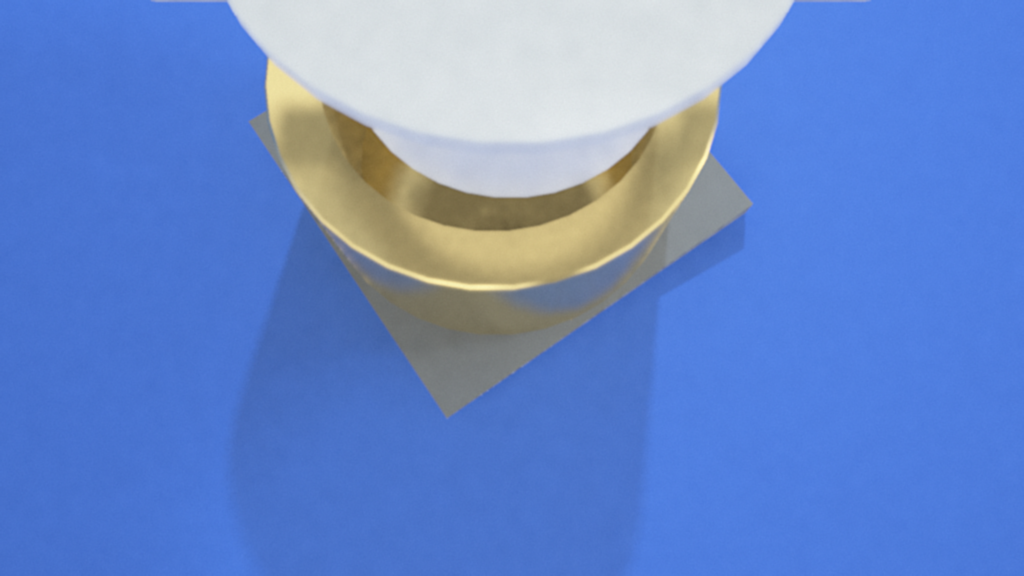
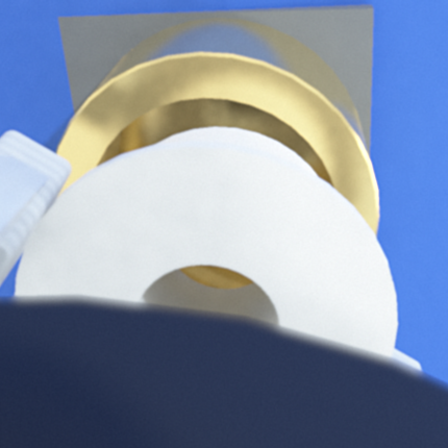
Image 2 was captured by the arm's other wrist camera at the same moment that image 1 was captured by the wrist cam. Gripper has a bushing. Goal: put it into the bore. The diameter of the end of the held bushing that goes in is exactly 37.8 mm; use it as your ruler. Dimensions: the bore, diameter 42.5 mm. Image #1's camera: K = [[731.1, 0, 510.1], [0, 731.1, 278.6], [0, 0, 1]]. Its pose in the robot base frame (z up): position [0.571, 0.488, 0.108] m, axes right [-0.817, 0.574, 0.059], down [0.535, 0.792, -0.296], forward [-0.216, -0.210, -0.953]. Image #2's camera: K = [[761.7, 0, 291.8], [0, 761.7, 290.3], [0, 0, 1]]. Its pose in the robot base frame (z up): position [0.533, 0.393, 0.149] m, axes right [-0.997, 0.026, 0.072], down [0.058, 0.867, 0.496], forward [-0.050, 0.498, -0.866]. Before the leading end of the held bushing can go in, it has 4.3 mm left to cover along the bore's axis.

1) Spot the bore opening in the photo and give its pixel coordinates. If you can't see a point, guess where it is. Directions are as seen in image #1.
(493, 67)

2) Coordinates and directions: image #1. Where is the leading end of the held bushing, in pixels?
(510, 46)

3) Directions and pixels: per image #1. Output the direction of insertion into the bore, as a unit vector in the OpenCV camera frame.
[0.00, 0.26, 0.97]

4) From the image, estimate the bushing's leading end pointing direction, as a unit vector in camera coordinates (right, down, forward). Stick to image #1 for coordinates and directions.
[0.00, 0.26, 0.97]

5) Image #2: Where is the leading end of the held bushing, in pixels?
(223, 237)

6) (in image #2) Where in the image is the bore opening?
(214, 221)

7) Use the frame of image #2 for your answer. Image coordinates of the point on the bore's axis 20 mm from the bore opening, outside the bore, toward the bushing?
(202, 278)

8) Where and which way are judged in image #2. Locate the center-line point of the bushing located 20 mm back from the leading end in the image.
(212, 299)

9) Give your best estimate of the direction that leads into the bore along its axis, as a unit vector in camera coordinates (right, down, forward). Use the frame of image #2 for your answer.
[0.00, -0.50, 0.87]

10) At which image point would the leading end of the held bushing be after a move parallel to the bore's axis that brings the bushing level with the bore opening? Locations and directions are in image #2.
(225, 227)

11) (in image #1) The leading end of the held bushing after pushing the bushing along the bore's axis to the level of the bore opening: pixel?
(510, 65)

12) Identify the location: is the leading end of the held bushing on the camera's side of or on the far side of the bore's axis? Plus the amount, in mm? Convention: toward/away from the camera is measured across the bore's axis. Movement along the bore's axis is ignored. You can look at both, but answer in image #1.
Far side, 0.1 mm

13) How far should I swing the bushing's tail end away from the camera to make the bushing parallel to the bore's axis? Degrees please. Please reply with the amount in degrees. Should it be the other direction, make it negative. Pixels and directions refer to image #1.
0
